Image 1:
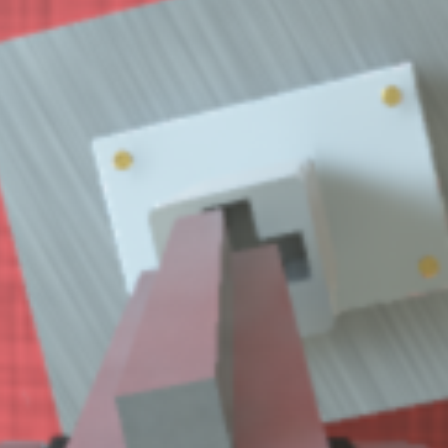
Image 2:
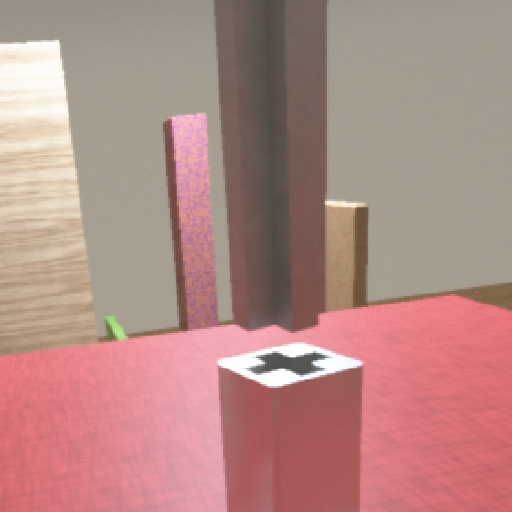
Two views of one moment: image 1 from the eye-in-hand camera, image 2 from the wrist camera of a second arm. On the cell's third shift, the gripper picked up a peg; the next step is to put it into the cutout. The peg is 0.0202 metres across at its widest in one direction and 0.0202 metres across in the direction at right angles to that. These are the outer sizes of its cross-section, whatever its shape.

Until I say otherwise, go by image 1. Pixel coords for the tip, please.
[213, 280]
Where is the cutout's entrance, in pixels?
[240, 269]
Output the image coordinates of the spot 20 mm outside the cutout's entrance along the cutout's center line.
[228, 288]
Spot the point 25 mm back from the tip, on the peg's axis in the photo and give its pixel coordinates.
[210, 316]
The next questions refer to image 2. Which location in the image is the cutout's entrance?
[287, 362]
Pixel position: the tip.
[279, 318]
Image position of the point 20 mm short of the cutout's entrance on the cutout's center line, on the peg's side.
[285, 273]
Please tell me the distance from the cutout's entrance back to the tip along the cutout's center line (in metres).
0.010
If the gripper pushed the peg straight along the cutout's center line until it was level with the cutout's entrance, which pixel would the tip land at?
[281, 359]
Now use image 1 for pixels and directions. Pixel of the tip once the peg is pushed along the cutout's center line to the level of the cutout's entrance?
[219, 271]
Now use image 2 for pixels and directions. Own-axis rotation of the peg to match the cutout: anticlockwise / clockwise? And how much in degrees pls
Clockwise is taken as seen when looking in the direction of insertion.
1.8° anticlockwise
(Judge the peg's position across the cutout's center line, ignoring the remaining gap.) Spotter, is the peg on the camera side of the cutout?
No
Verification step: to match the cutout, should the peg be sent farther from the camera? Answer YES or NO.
NO
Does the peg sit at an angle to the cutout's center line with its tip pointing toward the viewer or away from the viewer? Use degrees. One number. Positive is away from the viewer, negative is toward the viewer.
+5.6
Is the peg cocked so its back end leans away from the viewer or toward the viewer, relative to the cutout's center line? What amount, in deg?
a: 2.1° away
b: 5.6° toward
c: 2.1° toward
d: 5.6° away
b
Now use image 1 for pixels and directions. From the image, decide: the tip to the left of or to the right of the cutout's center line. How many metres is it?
0.003 m left
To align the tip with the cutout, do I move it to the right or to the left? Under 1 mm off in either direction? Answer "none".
Right
